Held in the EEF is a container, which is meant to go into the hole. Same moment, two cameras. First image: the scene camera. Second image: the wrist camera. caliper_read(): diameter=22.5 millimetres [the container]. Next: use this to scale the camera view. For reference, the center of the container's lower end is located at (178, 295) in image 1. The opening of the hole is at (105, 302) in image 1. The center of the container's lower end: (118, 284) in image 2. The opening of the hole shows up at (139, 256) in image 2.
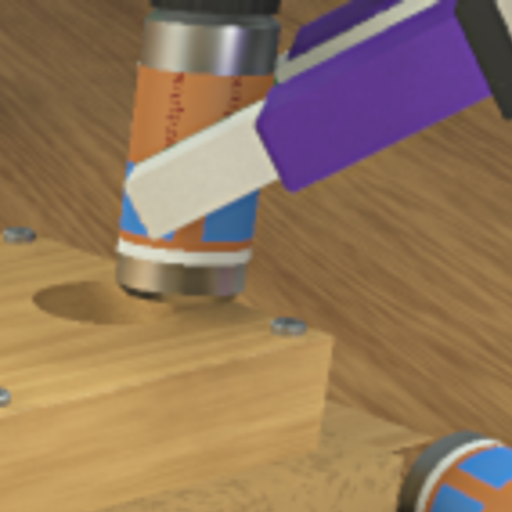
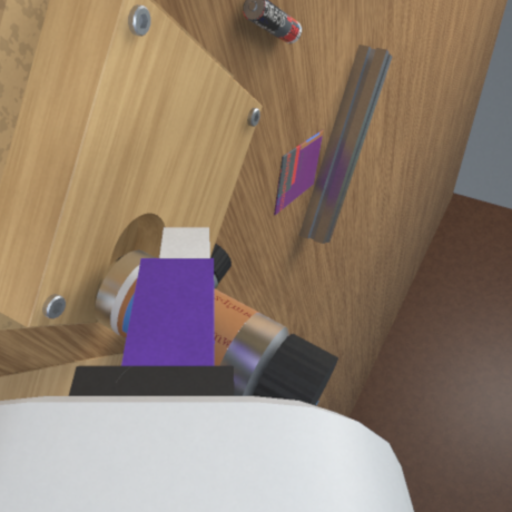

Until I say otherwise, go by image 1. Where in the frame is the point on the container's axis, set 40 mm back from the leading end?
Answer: (208, 57)

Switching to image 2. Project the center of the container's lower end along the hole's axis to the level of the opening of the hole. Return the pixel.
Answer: (111, 281)

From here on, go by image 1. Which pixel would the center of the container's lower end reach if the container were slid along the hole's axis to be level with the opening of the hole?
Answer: (176, 309)

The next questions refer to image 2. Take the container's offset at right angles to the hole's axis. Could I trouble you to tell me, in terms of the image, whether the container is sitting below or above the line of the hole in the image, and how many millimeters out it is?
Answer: Below, 9.7 mm

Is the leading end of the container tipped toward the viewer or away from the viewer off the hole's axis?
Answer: Toward

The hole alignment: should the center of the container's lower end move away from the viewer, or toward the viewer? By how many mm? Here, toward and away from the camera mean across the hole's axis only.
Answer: Away, 7.7 mm
